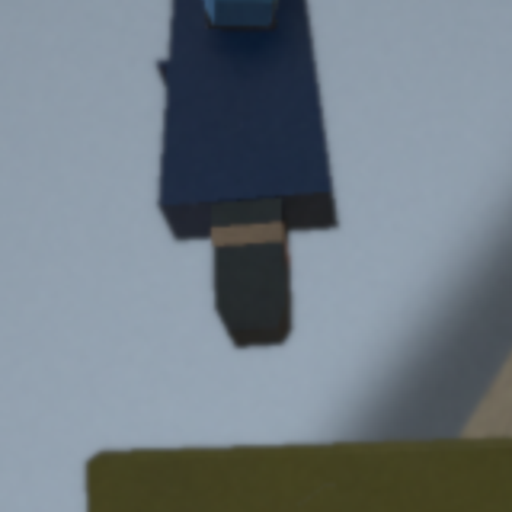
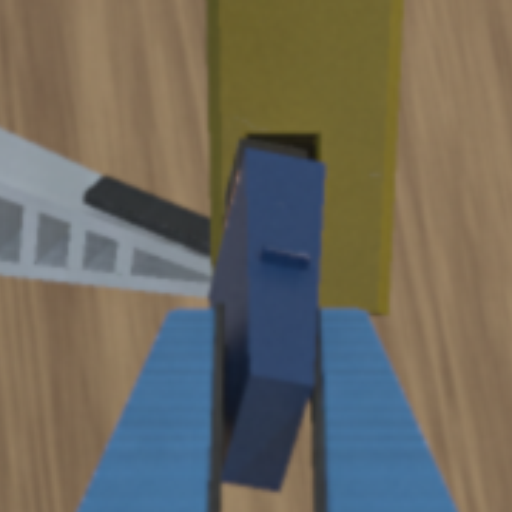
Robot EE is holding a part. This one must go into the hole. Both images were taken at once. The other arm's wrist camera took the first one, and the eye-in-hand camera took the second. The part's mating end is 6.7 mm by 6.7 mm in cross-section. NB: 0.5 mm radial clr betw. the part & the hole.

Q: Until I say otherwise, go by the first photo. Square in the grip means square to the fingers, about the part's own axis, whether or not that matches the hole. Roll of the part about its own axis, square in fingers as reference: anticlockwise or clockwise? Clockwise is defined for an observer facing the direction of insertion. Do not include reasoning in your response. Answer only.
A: clockwise
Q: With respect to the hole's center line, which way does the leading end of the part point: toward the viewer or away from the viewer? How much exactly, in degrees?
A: 0.3 degrees toward
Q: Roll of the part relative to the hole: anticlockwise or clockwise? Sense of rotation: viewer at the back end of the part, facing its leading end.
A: clockwise
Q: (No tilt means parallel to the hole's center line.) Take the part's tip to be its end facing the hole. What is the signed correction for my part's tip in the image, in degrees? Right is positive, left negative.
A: 1.5°
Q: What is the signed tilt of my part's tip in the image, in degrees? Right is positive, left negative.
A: -1.5°
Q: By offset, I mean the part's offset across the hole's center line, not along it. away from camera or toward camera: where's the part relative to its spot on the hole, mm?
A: toward camera, 2.6 mm
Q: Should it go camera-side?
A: No.
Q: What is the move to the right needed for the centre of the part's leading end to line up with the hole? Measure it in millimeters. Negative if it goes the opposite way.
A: 6.7
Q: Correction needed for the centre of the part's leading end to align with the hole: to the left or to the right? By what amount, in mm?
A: 6.7 mm right
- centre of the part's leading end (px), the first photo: (255, 338)
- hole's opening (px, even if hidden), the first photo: (334, 459)
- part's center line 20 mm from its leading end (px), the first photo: (248, 140)
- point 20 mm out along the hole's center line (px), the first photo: (319, 262)
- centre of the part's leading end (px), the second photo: (265, 163)
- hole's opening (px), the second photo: (281, 166)
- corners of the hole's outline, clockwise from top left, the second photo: (245, 134), (318, 134), (317, 197), (245, 197)
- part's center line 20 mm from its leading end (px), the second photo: (265, 279)
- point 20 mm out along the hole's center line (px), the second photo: (283, 270)
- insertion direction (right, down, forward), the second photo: [0.00, -0.59, 0.81]
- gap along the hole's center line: 11.6 mm
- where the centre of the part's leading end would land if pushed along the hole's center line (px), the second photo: (265, 107)
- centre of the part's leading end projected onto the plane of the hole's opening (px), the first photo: (263, 457)
